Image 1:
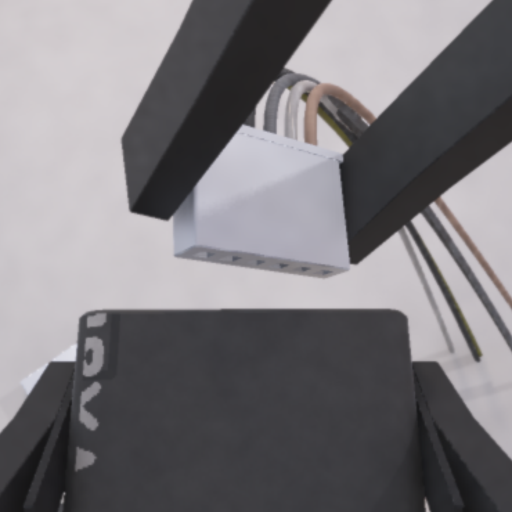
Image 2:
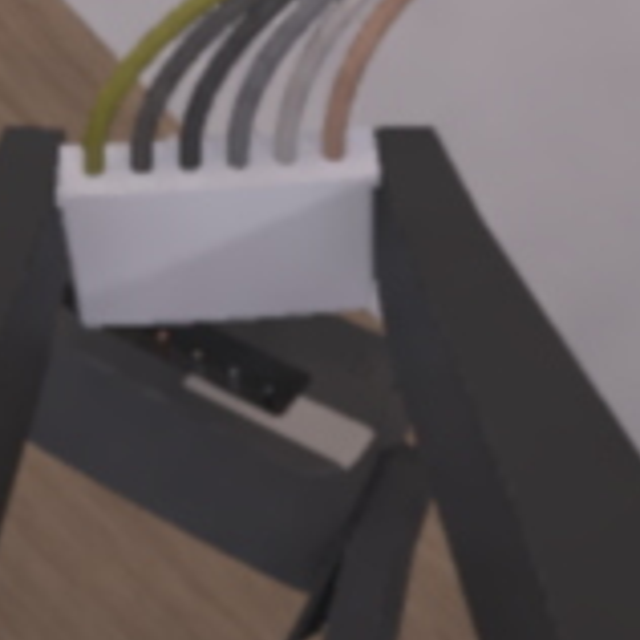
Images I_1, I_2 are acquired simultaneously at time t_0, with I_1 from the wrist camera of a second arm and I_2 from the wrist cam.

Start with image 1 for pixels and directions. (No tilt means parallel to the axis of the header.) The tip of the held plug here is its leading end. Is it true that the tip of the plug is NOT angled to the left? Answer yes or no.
yes
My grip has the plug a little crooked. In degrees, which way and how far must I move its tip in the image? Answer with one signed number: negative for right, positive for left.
2°
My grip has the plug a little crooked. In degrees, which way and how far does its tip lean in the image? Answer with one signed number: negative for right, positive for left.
-2°
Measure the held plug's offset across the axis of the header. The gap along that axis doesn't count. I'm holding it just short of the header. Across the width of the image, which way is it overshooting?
To the right.
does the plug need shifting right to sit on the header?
no
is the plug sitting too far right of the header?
yes
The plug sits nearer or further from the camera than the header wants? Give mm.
Further, 3 mm.
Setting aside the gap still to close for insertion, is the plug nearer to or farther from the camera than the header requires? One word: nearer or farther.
farther
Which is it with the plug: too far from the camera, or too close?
Too far from the camera, 3 mm.
